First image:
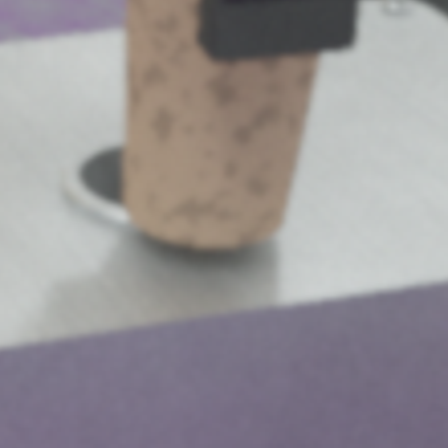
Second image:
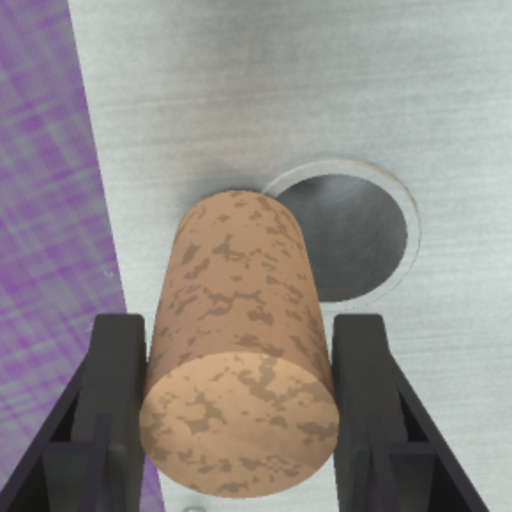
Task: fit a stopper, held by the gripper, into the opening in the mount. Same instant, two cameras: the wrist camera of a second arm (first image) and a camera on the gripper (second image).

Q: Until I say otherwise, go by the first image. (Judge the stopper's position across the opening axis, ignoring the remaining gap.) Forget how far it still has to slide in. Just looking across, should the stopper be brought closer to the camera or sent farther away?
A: farther away
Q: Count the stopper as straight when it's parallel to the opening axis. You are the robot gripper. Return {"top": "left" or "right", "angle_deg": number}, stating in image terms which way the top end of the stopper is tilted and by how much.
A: {"top": "right", "angle_deg": 2}
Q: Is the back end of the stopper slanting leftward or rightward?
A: It slants rightward.
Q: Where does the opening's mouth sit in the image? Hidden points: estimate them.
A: (167, 176)
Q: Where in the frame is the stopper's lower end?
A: (204, 211)
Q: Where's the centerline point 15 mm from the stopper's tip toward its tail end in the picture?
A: (216, 100)
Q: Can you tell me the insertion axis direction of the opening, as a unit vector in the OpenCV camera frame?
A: [0.03, 0.86, 0.51]
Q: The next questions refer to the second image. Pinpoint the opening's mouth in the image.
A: (331, 241)
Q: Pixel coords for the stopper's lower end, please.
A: (238, 246)
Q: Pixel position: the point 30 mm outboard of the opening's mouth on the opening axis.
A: (348, 360)
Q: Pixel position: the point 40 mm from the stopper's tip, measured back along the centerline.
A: (239, 426)
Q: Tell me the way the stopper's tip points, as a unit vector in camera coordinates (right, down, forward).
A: [0.00, -0.58, 0.81]
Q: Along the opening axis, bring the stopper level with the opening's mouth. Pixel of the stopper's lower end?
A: (238, 241)
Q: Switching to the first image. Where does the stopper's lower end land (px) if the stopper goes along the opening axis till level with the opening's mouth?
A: (203, 223)
